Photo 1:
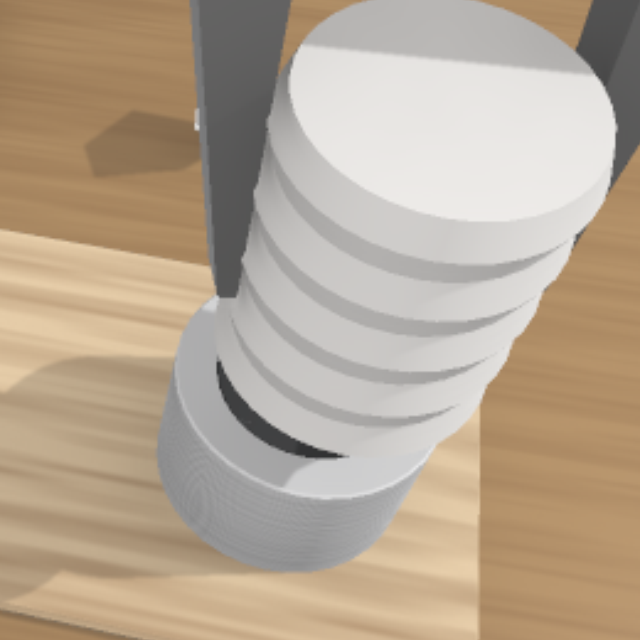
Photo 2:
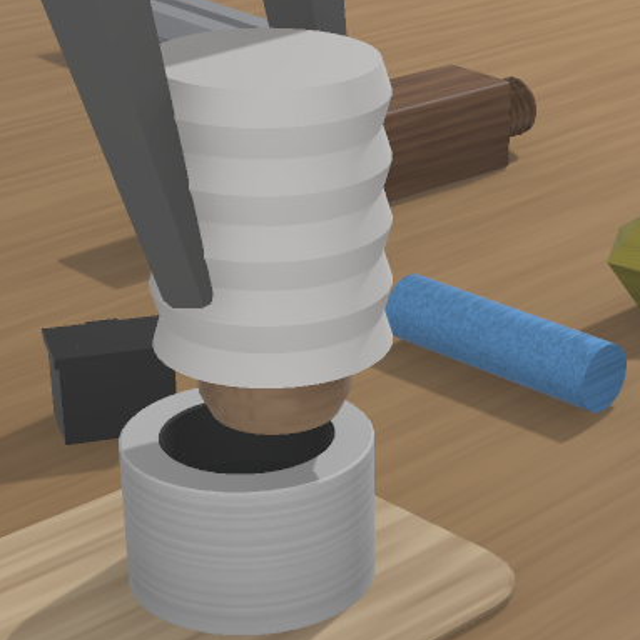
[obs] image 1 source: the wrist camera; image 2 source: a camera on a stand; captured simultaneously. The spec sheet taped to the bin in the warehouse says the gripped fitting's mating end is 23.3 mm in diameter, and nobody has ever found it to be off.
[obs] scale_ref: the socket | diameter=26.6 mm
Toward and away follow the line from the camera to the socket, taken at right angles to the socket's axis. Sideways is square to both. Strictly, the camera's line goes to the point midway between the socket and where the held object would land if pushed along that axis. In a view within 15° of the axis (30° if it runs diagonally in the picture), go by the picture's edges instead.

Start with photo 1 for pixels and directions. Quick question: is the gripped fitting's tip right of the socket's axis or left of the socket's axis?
right
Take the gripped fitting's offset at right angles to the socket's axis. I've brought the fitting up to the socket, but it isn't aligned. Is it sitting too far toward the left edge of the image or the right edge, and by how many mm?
The right edge, 3.0 mm
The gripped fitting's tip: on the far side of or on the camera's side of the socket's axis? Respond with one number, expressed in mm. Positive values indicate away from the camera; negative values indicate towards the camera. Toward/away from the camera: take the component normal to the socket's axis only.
-4.2
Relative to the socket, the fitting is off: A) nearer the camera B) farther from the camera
A
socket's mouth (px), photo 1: x=310, y=377
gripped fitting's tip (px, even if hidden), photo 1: x=330, y=385
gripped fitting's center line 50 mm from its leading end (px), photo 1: x=436, y=132
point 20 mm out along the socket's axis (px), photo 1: x=342, y=295
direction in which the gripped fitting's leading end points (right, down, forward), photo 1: [-0.01, 0.57, 0.82]
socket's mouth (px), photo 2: x=247, y=433
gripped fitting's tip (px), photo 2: x=276, y=406
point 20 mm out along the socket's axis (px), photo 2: x=242, y=316
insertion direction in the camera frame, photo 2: [-0.03, 0.90, 0.44]
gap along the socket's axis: 5.8 mm
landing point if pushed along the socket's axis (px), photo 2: x=277, y=439
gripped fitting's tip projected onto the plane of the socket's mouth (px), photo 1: x=321, y=407
